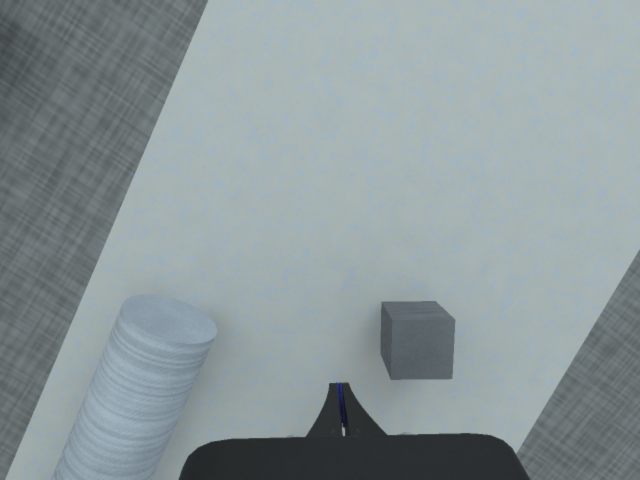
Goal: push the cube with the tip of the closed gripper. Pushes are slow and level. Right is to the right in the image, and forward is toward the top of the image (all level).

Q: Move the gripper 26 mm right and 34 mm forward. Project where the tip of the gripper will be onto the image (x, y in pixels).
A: [400, 308]

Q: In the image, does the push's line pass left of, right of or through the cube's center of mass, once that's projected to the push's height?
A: Left of it

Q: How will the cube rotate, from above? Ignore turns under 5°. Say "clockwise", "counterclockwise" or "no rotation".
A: clockwise

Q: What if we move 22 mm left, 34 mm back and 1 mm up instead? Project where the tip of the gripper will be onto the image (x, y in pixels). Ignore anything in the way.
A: [288, 459]

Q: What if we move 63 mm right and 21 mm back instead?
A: [482, 429]

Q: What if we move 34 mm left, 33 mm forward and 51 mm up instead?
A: [233, 369]

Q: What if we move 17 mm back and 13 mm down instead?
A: [336, 406]

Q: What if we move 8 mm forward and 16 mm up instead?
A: [340, 387]
